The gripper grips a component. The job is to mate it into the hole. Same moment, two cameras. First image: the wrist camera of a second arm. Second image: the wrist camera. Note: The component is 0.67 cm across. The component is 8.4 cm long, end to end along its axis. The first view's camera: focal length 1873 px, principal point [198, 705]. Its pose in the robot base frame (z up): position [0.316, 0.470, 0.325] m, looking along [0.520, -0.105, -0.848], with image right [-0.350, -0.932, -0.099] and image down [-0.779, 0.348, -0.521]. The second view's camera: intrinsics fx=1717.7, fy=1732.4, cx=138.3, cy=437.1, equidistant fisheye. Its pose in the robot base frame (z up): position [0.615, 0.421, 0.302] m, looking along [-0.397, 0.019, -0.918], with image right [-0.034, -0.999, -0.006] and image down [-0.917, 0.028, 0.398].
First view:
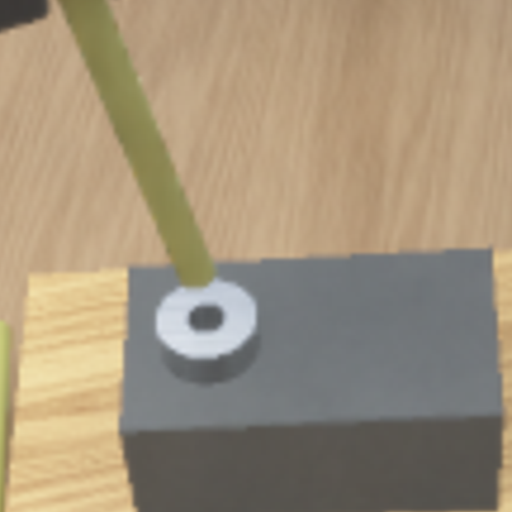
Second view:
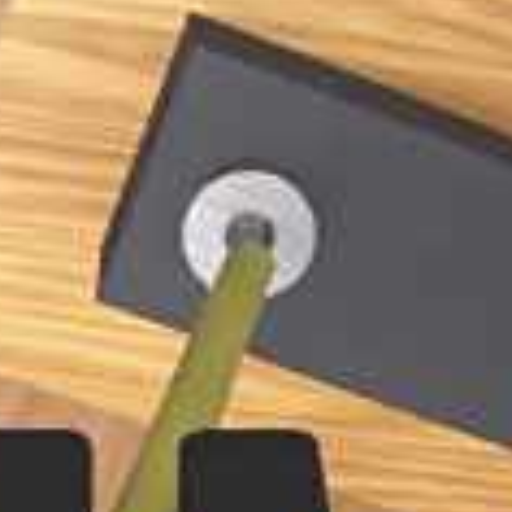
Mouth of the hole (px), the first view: [206, 318]
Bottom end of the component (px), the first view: [197, 274]
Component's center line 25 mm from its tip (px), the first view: [157, 179]
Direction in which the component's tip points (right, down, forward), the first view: [0.26, 0.42, 0.87]
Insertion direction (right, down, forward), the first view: [0.10, 0.52, 0.85]
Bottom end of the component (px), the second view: [249, 264]
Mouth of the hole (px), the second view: [249, 236]
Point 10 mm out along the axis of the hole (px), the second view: [253, 257]
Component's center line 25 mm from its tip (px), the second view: [221, 335]
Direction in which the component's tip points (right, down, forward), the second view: [0.19, -0.43, 0.88]
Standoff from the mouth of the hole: 0.012 m
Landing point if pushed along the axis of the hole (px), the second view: [245, 238]
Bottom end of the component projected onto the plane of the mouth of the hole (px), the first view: [203, 320]
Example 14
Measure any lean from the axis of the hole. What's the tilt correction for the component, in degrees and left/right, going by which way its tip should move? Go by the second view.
11° left
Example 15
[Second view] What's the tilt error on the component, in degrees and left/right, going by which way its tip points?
11° right
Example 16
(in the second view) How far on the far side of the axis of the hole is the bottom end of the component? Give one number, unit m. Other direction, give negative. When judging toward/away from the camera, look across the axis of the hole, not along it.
0.000
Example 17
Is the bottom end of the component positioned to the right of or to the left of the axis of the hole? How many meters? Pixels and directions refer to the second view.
0.001 m left
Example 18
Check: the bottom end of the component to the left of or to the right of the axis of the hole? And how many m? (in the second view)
0.001 m left
